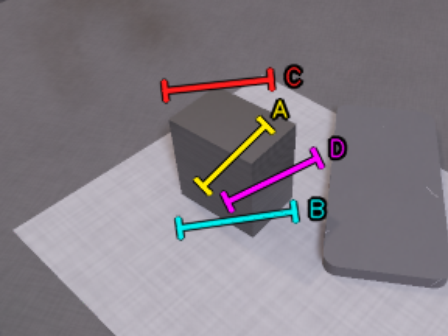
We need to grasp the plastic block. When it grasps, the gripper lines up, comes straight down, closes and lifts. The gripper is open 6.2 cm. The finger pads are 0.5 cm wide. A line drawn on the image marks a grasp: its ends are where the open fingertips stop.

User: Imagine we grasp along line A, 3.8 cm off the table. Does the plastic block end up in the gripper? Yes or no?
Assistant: Yes
